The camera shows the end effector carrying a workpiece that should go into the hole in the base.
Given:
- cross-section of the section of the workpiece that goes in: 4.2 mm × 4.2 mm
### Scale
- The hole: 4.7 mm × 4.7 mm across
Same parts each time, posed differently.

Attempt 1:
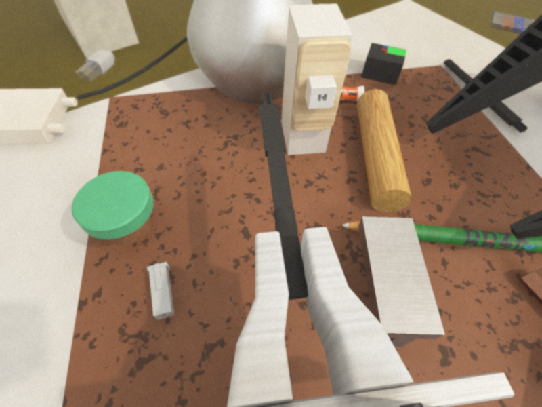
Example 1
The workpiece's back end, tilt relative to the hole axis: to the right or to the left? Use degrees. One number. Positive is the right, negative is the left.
-2

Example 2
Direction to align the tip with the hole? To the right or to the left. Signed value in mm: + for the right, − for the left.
+27

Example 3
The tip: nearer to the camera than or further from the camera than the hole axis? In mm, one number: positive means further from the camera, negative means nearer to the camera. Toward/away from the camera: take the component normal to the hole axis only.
-19
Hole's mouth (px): (322, 98)

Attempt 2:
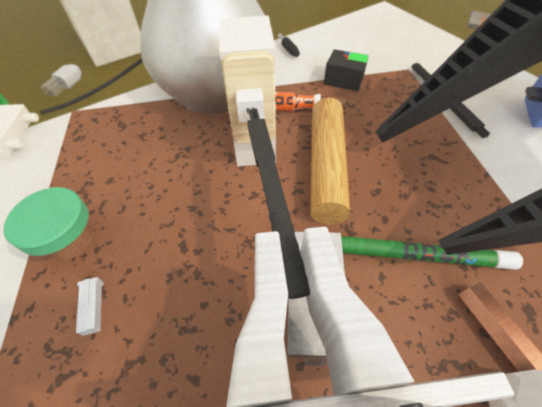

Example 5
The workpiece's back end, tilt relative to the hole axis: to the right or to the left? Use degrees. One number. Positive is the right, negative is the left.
+6

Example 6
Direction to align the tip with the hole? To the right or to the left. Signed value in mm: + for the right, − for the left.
-1

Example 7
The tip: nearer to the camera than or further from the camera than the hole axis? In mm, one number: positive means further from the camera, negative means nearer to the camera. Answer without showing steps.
-4
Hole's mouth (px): (250, 111)

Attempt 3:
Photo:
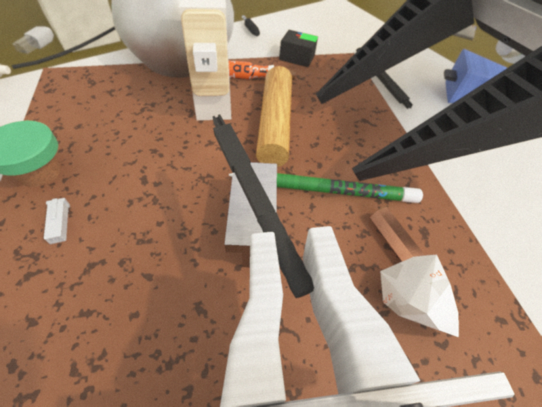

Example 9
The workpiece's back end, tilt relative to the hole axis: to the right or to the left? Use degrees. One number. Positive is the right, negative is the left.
+17

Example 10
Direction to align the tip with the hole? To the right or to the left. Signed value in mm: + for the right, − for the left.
-6

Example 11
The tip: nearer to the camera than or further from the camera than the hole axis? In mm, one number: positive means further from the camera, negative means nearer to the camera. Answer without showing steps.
-7
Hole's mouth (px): (205, 61)

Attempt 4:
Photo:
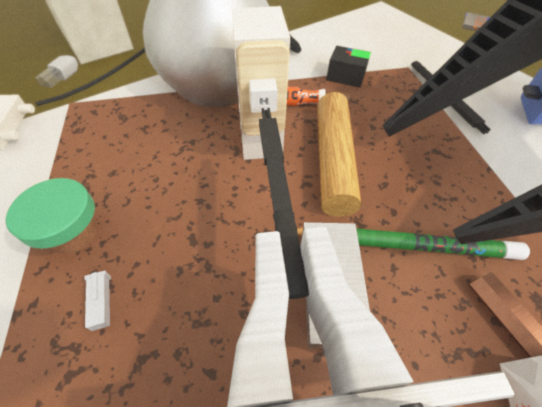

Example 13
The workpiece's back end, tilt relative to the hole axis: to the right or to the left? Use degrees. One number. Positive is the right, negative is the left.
0

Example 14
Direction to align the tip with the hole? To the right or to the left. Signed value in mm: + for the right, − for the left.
0

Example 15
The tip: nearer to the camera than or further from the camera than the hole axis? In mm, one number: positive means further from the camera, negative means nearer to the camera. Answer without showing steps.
0
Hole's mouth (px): (264, 101)

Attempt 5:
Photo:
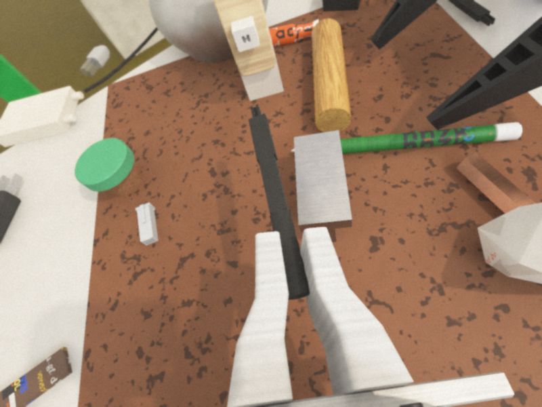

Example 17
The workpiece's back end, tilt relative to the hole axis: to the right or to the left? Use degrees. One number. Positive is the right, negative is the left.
+3

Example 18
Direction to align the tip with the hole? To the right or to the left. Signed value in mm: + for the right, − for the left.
+1

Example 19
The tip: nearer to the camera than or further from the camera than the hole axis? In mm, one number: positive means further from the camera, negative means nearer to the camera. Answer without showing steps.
0
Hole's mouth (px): (246, 39)
